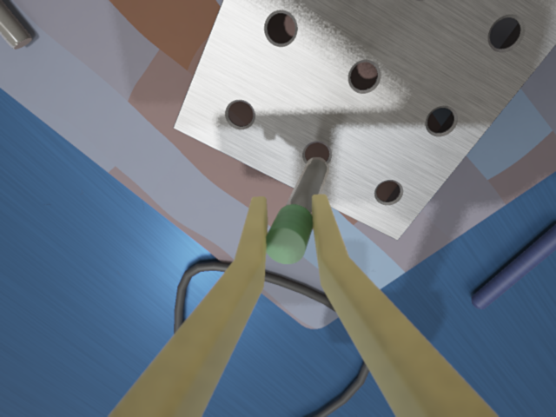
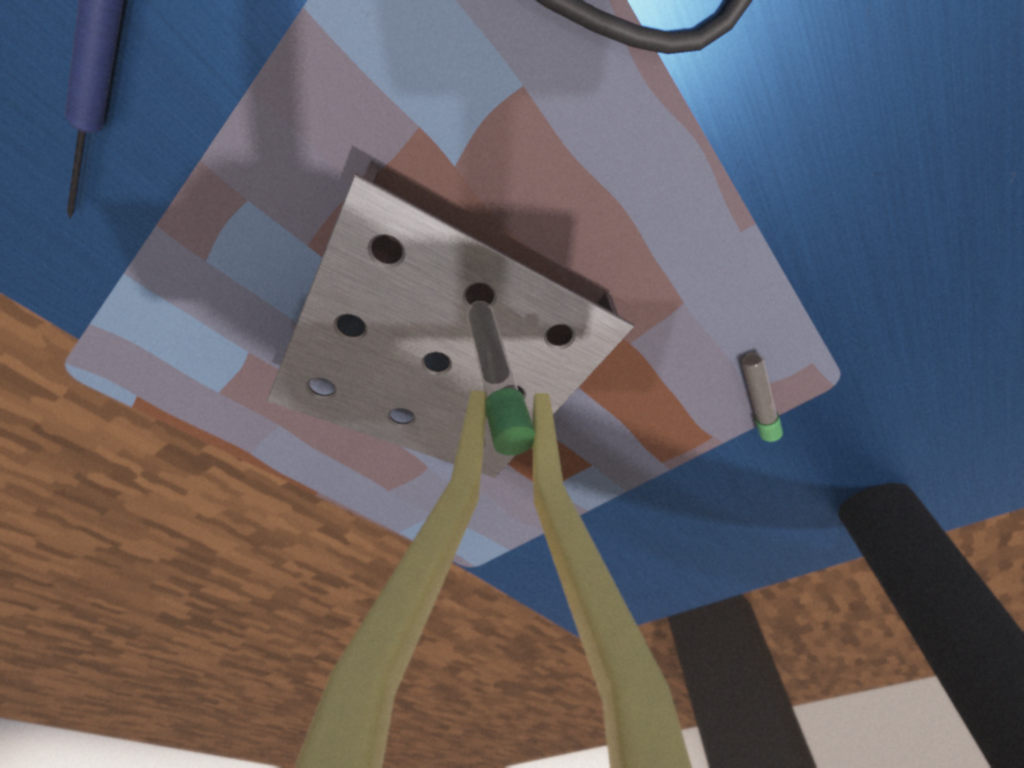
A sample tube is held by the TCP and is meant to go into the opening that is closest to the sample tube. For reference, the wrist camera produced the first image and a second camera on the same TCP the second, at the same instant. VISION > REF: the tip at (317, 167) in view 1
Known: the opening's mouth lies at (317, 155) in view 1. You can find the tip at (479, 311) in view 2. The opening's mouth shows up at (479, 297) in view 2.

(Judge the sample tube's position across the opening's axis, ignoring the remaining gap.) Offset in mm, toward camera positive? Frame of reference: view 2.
1.1 mm
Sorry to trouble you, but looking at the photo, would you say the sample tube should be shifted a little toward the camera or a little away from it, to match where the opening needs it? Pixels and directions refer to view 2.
away
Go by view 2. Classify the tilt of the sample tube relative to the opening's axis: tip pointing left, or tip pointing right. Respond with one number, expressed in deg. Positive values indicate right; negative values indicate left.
-9
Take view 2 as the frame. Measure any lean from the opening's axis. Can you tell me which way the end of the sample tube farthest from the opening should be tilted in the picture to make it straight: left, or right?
Left
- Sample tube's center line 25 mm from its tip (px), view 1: (306, 195)
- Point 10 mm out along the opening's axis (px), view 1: (317, 164)
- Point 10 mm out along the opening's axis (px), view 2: (479, 313)
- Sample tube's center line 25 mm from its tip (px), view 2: (492, 360)
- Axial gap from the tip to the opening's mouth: 10.2 mm
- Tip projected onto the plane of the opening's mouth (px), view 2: (479, 294)
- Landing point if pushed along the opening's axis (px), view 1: (317, 157)
